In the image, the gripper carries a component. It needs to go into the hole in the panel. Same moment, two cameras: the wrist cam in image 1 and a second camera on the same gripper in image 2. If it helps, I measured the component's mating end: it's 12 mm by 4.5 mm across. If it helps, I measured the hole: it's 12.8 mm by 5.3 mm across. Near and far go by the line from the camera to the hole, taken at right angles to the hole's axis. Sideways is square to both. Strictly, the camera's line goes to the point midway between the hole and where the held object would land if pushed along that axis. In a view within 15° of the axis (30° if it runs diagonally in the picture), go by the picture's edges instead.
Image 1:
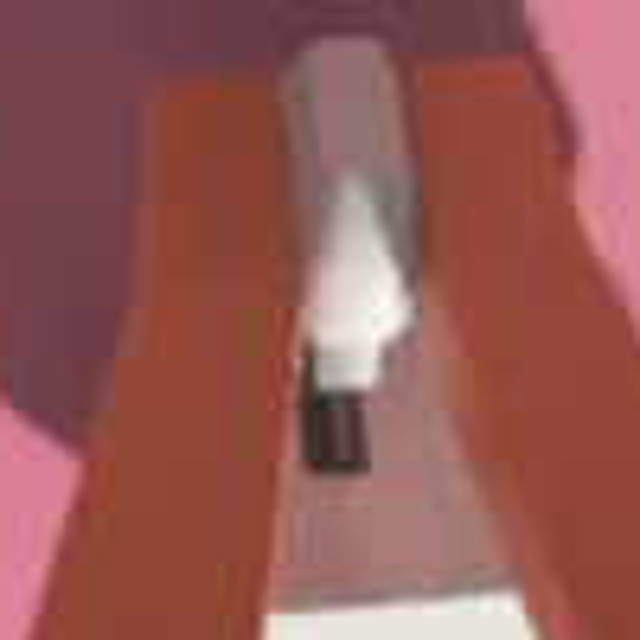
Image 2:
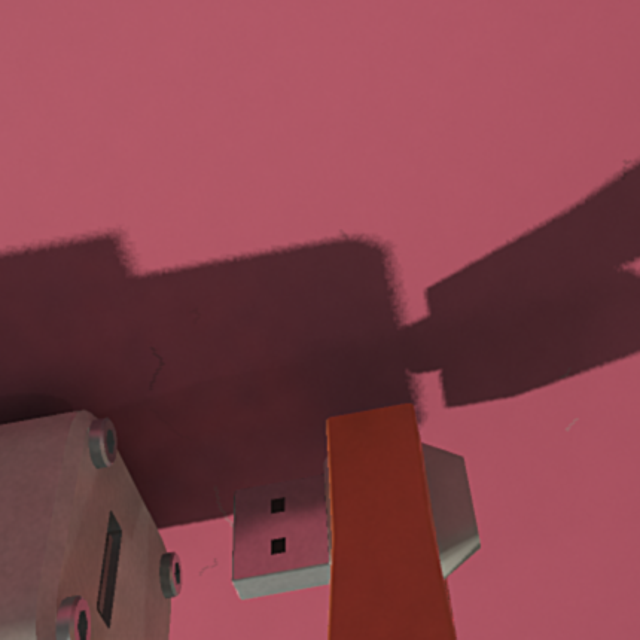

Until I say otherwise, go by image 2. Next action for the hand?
It's lined up and straight, so push it straight in.

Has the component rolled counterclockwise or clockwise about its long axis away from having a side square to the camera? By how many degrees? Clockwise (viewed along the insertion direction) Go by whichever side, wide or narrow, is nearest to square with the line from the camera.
Clockwise, 31 degrees
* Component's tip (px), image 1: (336, 319)
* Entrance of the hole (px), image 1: (330, 408)
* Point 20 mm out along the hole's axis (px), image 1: (339, 296)
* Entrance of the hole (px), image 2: (110, 567)
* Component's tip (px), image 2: (236, 543)
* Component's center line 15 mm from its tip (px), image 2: (355, 522)
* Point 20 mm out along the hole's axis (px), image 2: (268, 538)
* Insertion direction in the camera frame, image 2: [-0.98, 0.18, 0.00]
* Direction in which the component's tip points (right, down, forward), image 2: [-0.98, 0.18, 0.01]
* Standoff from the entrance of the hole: 16.0 mm
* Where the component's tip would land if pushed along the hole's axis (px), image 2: (109, 566)
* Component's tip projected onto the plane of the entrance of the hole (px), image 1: (328, 407)

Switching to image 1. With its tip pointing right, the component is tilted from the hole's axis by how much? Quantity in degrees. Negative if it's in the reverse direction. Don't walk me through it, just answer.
0
